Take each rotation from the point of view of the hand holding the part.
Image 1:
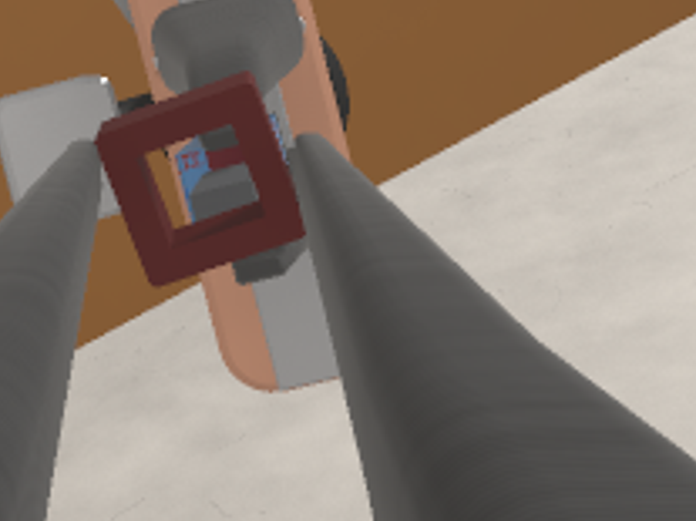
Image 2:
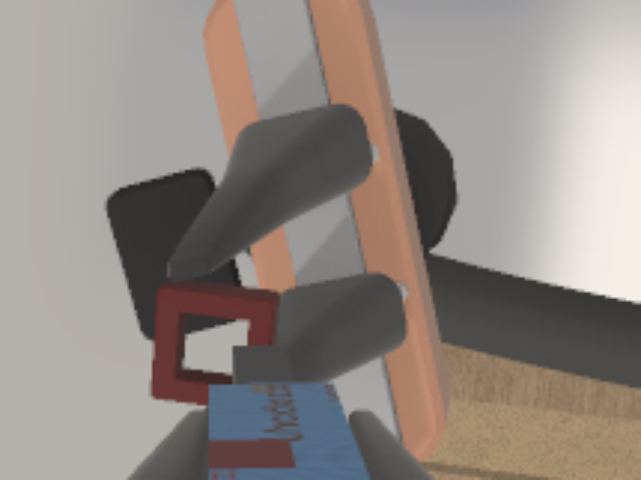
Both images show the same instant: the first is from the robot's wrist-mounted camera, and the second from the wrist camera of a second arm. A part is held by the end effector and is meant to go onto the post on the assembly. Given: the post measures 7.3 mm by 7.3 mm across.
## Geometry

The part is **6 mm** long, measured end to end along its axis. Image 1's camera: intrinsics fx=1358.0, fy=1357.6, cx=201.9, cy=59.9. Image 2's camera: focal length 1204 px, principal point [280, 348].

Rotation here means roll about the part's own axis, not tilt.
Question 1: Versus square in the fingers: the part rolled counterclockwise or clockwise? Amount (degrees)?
19° counterclockwise
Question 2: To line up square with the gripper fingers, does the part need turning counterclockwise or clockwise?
Clockwise
